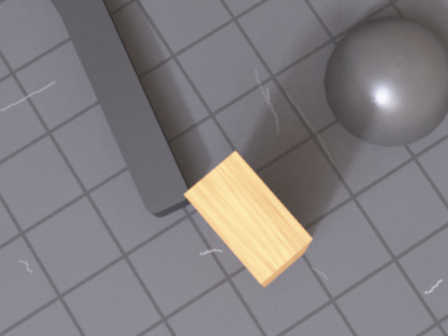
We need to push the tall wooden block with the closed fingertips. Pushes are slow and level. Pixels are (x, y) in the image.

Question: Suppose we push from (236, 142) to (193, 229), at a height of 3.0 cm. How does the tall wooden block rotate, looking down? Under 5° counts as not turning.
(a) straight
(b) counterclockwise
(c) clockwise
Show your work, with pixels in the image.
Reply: In the image, it goes mostly down.
The center of mass is at (252, 228).
The push's line passes left of the center of mass.
Pushing down, left of the center of mass, turns it counterclockwise.
Answer: b
